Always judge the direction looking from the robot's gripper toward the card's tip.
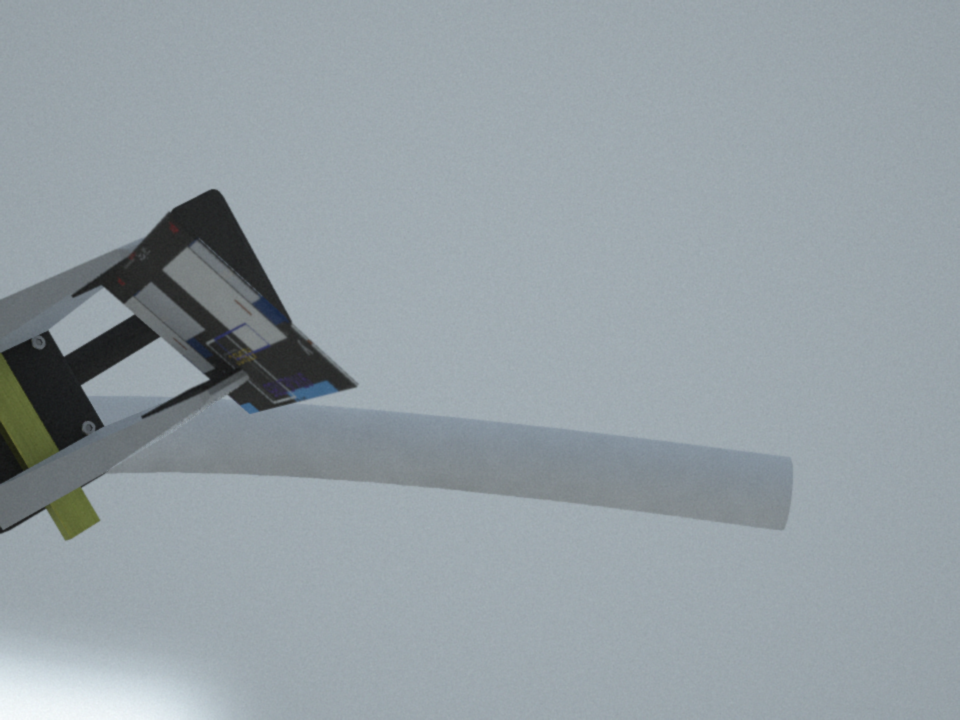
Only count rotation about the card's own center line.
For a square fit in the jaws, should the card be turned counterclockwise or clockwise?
Counterclockwise
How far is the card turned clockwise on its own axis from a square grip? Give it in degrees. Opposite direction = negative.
20
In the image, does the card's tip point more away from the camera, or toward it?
Toward
